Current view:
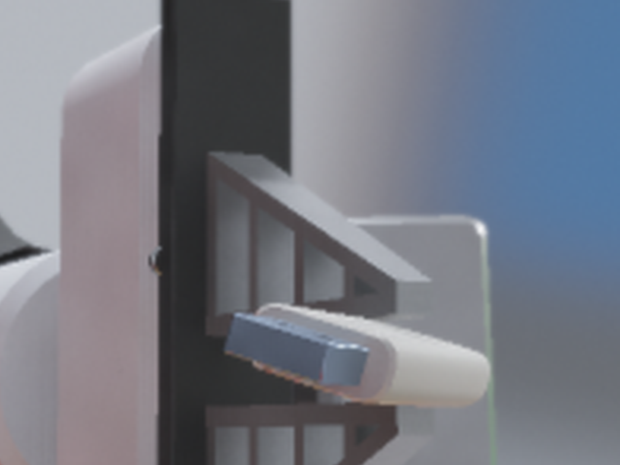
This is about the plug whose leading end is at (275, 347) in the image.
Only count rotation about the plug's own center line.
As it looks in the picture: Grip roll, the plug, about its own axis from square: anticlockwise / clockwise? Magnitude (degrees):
clockwise, 18 degrees

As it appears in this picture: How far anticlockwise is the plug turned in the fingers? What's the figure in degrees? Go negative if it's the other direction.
-18
